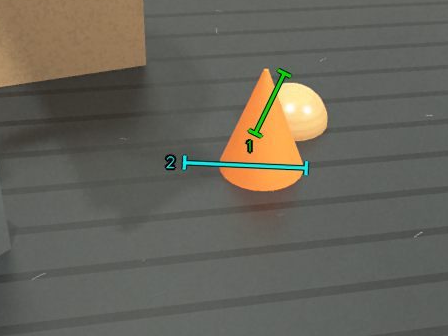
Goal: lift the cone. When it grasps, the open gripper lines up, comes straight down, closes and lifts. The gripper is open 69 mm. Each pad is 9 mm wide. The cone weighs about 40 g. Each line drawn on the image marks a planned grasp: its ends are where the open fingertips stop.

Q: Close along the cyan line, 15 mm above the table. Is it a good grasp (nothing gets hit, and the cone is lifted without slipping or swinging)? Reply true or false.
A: false
